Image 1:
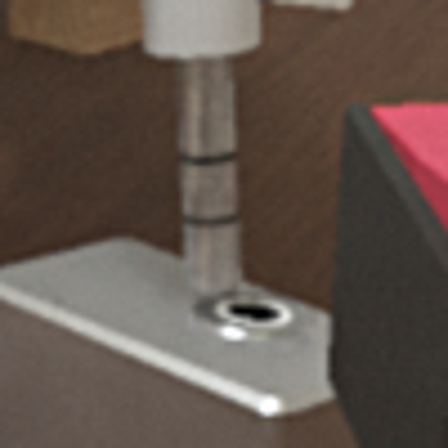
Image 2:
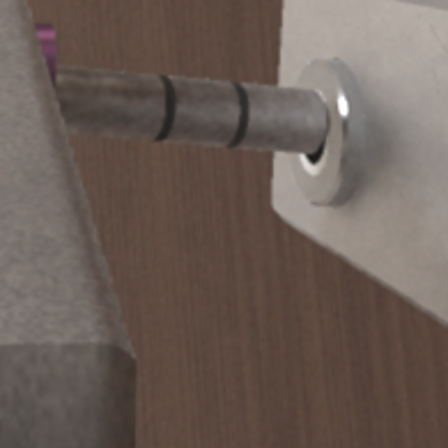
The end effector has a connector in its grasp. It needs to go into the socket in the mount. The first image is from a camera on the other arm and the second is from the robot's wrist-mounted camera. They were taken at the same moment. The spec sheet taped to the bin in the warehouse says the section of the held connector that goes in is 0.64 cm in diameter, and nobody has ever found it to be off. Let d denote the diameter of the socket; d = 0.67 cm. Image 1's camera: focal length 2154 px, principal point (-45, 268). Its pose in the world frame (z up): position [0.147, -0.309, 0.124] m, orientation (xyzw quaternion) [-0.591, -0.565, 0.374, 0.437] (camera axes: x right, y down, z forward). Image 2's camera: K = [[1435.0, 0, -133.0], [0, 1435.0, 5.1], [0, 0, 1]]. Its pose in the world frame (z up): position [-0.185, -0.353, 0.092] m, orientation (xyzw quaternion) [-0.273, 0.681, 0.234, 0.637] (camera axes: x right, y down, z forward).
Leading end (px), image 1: (214, 291)
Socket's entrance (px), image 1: (253, 312)
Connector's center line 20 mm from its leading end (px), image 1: (206, 128)
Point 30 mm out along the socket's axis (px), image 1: (279, 65)
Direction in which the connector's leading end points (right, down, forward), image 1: [0.09, 0.95, 0.30]
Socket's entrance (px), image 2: (313, 132)
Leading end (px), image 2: (318, 122)
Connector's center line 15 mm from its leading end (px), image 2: (176, 109)
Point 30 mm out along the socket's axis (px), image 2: (22, 125)
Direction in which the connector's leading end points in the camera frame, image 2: [0.97, 0.10, 0.20]
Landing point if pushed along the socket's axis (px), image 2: (333, 123)
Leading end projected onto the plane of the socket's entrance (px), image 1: (213, 303)
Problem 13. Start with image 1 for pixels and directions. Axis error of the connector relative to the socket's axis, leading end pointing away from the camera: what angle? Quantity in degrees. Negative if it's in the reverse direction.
-1
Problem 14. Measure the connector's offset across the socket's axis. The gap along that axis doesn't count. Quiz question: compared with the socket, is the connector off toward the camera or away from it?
Away from it
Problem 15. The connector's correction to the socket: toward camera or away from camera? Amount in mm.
Toward camera, 1.6 mm.
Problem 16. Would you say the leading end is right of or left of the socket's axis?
Left
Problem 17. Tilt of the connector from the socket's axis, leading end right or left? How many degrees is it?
8° right
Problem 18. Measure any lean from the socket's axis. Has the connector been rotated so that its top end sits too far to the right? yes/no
no
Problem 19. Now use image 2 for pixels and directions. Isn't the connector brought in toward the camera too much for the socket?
Yes
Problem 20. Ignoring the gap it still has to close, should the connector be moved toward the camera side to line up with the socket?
No
